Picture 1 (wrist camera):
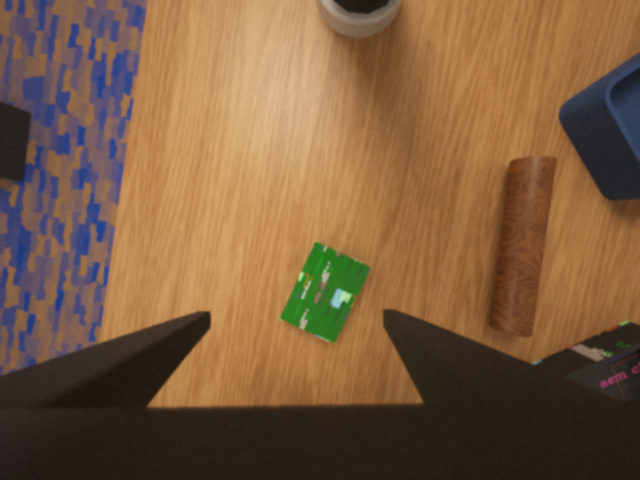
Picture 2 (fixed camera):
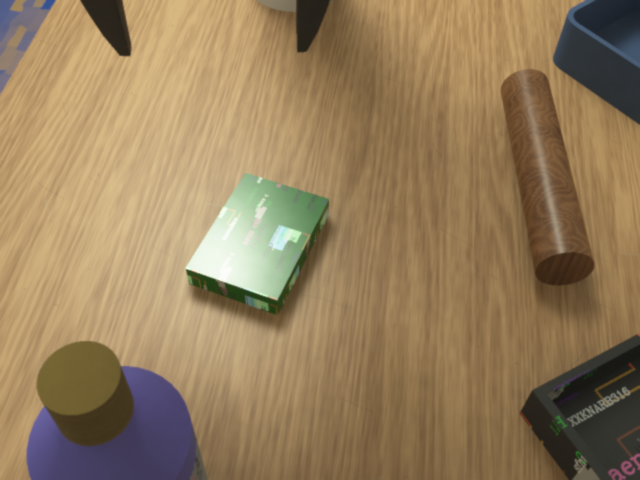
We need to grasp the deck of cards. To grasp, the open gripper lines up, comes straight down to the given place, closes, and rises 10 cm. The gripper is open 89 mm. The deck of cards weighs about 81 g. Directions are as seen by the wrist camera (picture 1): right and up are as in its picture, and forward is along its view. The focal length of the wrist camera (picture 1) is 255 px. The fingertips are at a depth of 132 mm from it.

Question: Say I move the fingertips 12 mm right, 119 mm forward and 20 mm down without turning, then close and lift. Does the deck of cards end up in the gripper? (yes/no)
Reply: no
